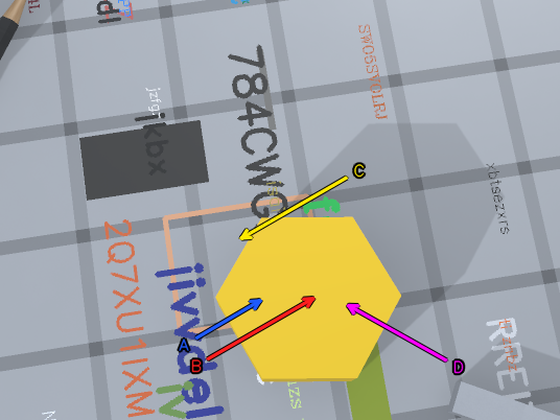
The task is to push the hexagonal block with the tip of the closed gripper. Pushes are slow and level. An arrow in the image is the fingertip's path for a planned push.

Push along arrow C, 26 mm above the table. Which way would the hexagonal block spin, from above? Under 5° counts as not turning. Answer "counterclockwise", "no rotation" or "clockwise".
counterclockwise
